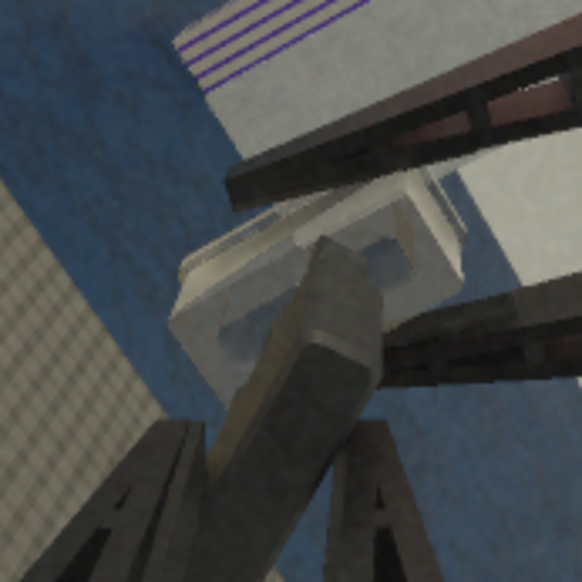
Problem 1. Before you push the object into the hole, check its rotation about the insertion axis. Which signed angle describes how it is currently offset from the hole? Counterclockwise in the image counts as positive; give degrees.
+31°
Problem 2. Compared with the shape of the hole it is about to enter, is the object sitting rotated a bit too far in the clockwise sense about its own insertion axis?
No
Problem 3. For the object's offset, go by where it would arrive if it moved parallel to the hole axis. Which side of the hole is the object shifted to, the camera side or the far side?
The camera side, 5.7 mm.
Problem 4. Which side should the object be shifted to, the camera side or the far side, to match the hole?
The far side, 5.7 mm.
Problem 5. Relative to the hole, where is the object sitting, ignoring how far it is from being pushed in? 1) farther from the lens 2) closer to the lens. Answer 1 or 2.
2
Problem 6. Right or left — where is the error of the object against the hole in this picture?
Left
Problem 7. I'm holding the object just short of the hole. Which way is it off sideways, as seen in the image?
Left.
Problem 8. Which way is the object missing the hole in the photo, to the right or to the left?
It's missing it to the left.
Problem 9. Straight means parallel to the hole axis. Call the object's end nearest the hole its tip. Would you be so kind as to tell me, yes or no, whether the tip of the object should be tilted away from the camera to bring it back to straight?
No
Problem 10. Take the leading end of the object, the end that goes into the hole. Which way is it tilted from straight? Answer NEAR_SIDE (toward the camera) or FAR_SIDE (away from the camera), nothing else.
FAR_SIDE
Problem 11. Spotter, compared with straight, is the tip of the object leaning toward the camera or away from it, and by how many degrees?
Away from the camera, 2°
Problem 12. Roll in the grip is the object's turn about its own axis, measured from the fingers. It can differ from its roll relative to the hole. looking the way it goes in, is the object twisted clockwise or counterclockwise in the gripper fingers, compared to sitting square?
clockwise
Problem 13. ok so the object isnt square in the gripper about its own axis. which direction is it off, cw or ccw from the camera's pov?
cw
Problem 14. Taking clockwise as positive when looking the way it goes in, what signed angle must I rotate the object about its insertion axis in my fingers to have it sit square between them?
-29°
